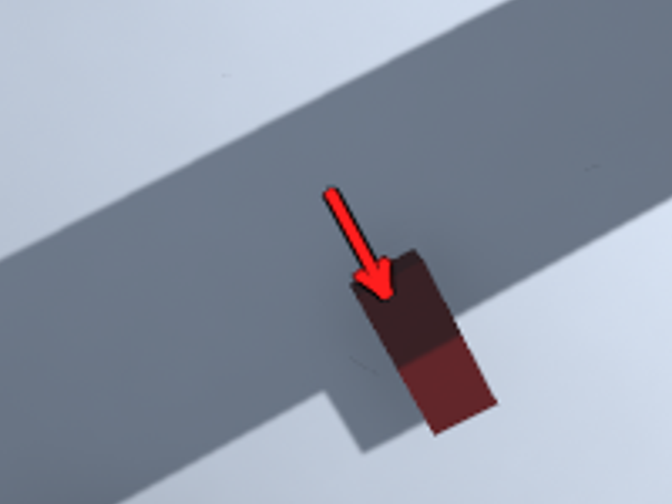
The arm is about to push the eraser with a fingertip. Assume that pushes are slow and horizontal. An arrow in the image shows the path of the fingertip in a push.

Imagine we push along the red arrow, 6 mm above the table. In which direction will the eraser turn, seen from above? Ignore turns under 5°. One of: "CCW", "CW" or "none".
none
